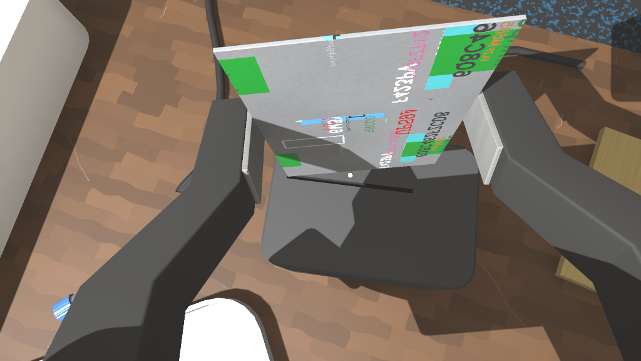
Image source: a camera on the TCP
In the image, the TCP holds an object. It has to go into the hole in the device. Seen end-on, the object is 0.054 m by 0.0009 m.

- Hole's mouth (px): (349, 183)
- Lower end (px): (360, 169)
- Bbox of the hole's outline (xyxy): [287, 174, 412, 193]
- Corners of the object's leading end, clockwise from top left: (291, 174), (430, 161), (430, 164), (291, 176)
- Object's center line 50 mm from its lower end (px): (362, 115)
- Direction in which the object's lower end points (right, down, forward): [0.08, 0.25, 0.97]
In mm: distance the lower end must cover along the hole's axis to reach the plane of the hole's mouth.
Can't tell exactly when looking along the axis: roughly 19 to 38 mm. A side view would help.
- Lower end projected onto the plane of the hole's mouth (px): (357, 187)
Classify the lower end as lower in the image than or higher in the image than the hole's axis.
Lower
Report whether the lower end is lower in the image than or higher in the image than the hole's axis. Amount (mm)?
Lower, 2 mm
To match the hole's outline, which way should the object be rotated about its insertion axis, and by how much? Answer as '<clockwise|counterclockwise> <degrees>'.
clockwise 12
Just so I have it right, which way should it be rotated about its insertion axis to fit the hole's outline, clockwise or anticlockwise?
Clockwise
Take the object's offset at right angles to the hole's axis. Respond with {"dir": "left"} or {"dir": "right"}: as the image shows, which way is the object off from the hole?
{"dir": "right"}
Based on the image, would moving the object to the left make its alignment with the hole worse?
No
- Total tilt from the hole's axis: 2°
